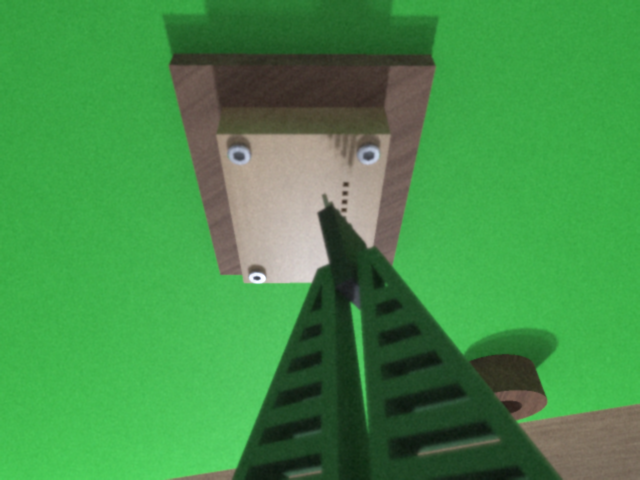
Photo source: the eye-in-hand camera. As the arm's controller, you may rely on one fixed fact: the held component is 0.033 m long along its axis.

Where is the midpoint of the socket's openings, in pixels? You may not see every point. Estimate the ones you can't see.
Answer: (344, 202)
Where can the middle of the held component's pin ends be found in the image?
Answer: (337, 210)
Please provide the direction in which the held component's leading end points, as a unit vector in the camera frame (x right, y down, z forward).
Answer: [-0.16, -0.69, 0.71]
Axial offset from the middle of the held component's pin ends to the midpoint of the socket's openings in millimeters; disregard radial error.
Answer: 9.6 mm
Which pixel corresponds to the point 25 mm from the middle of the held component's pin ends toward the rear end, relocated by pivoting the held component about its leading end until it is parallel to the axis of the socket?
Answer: (342, 282)
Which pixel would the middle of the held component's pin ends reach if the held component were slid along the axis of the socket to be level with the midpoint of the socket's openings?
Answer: (335, 187)
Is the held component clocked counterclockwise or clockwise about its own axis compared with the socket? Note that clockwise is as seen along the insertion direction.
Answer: Counterclockwise
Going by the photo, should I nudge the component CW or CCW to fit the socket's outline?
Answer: Nudge it 33° CW.
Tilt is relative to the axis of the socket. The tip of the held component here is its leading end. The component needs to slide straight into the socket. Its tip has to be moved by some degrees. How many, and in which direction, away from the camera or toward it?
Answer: 3 degrees, toward the camera.
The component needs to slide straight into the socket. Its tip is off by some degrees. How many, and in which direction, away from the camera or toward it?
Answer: 3 degrees, away from the camera.
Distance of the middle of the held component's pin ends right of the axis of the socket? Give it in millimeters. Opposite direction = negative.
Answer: -2.3
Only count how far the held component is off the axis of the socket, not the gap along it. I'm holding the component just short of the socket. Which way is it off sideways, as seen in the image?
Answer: Left.
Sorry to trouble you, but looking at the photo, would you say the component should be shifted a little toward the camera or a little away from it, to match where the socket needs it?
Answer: away
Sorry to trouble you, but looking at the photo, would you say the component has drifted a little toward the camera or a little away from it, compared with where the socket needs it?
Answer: toward
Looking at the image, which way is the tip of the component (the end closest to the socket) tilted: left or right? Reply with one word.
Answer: left
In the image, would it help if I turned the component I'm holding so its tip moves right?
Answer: Yes
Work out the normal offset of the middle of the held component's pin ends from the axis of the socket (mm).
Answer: 6.4 mm
